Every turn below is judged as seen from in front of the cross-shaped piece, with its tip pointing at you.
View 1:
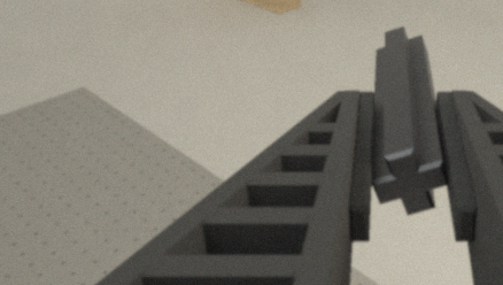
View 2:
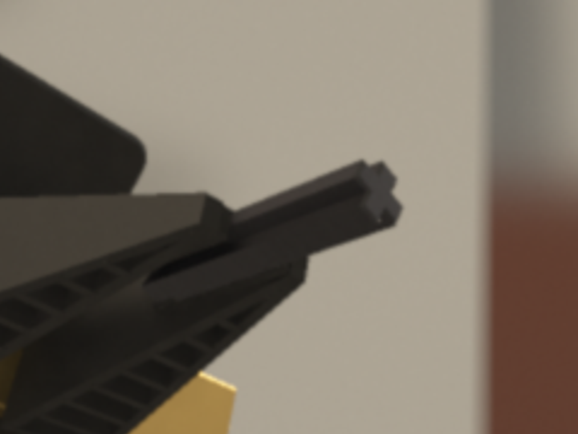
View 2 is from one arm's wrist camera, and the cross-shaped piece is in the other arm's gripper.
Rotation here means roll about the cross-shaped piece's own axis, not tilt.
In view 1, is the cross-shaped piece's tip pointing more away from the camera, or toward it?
Away
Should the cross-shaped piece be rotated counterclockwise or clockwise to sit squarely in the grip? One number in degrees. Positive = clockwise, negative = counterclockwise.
-18.9
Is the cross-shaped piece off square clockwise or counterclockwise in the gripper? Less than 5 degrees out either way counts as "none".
Clockwise
